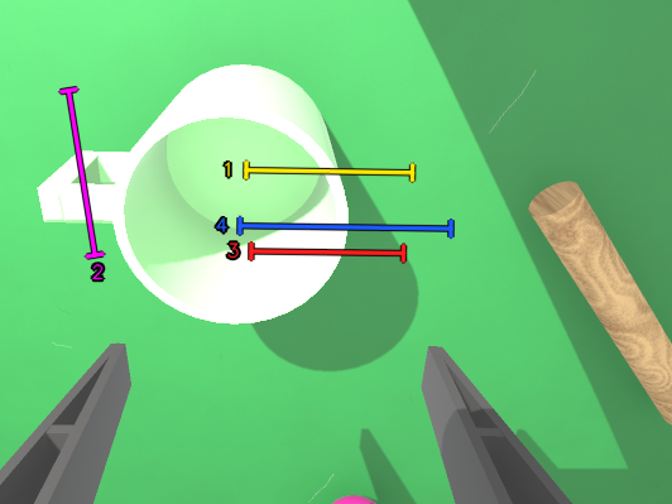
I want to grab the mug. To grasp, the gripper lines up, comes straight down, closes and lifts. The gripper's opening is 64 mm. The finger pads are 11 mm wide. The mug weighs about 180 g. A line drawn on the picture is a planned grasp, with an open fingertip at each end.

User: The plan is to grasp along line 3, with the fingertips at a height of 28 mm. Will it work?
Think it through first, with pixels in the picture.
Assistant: Open fingertips: (251, 251) and (403, 253)
Way in: a finger hits the mug at (235, 313).
Answer: No
